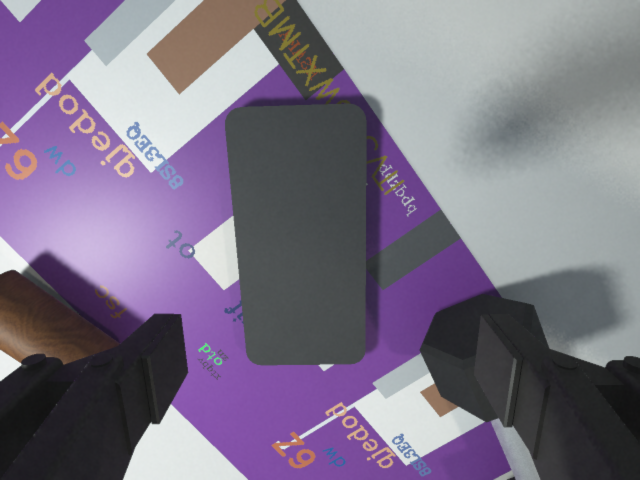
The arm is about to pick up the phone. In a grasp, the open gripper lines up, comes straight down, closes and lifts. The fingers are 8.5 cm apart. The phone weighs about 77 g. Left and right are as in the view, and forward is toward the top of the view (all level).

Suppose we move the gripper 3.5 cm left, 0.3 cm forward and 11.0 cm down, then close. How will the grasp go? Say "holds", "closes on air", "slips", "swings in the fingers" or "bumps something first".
bumps something first
